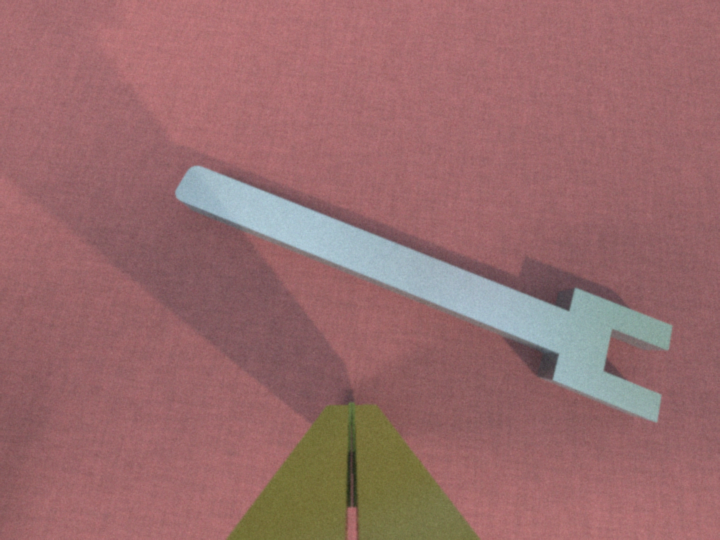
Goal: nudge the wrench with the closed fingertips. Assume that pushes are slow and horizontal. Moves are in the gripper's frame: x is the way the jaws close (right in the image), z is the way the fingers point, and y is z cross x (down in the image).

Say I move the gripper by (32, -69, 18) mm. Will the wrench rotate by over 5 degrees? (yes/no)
yes
